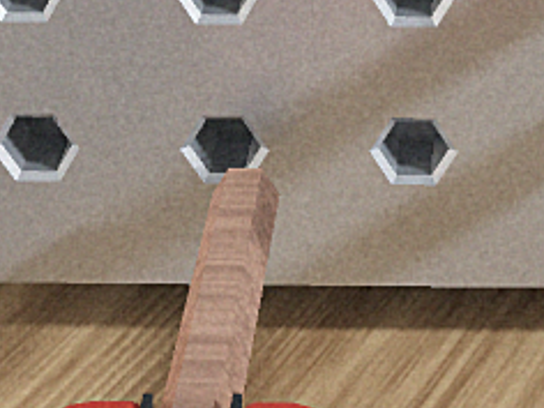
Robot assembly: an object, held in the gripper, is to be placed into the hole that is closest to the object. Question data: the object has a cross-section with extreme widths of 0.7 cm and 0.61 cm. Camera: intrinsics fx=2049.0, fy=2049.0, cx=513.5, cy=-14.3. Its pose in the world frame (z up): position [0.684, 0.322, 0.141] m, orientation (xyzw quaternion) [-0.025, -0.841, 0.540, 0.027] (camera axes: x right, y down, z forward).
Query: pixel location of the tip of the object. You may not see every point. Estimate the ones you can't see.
[246, 191]
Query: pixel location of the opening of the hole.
[224, 149]
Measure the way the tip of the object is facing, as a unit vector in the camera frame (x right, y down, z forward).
[-0.01, -0.41, 0.91]
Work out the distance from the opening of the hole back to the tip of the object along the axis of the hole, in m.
0.0082
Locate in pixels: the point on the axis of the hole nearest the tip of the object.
[215, 187]
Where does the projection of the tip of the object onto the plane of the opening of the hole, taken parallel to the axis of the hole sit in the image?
[254, 153]
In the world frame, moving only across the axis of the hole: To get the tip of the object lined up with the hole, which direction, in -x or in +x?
+x
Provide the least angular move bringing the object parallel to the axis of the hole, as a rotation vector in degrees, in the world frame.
[0, 0, 0]
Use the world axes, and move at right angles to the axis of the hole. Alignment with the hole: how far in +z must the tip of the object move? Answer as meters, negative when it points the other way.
0.0005
